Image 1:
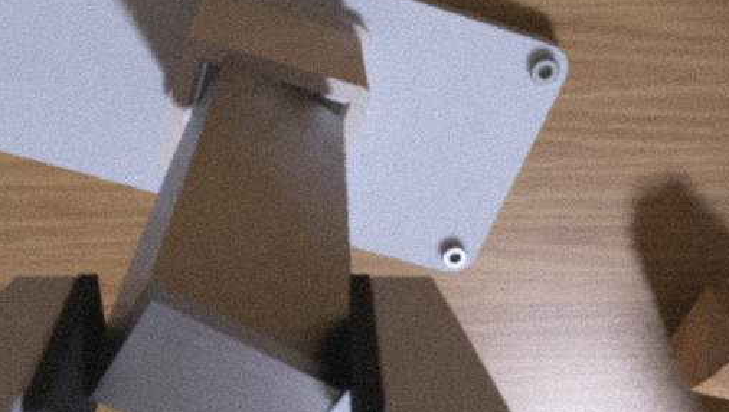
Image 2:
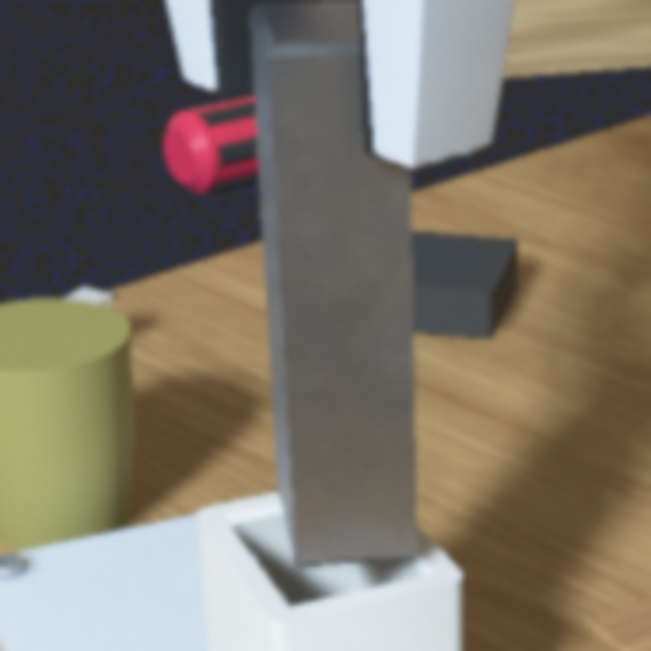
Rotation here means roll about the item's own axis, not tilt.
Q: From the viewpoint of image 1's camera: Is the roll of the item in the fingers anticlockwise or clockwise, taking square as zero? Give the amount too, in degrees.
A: Clockwise, 31°

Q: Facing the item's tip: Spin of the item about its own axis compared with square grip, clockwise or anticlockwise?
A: Anticlockwise
